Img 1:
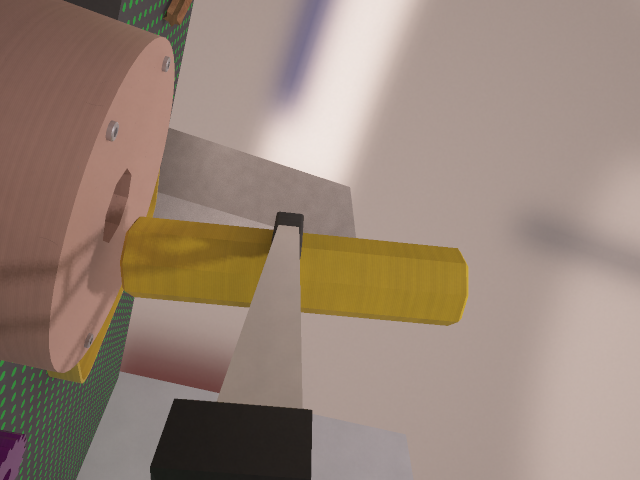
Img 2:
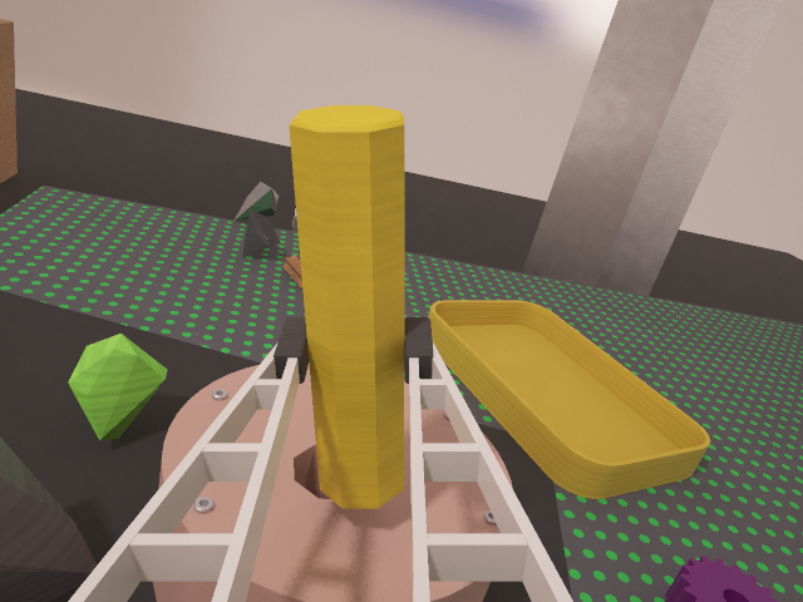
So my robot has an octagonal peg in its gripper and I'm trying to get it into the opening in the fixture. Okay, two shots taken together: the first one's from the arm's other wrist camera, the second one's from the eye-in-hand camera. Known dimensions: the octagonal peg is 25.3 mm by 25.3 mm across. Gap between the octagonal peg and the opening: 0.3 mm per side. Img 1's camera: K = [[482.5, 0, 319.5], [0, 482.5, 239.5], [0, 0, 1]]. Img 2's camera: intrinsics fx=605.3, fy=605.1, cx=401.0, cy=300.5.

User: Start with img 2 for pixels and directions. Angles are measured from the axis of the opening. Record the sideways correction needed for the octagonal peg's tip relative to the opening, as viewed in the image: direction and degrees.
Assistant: Left, 13°
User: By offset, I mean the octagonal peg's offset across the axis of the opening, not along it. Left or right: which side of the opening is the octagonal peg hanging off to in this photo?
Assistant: right
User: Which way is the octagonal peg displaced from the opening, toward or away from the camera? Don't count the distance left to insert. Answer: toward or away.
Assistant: toward
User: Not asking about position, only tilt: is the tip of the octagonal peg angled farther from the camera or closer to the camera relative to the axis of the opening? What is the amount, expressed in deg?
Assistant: 4° farther
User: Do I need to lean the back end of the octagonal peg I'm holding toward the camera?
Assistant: No.
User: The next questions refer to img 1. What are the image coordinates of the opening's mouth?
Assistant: (117, 206)
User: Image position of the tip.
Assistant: (133, 256)
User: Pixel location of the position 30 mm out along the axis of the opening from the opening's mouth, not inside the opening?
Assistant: (203, 230)
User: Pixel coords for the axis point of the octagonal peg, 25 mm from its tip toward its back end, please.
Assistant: (208, 263)
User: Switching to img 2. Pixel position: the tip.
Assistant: (363, 480)
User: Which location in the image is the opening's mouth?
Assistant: (332, 471)
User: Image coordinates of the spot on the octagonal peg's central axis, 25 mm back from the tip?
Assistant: (360, 415)
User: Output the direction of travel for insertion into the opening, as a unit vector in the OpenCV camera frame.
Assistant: [-0.24, 0.88, 0.41]
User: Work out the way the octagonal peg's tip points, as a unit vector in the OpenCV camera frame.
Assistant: [0.00, 0.88, 0.47]
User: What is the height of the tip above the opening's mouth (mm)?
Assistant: 11.0
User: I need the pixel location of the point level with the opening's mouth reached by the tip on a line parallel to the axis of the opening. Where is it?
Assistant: (355, 506)
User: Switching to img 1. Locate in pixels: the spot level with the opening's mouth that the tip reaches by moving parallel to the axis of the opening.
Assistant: (99, 247)
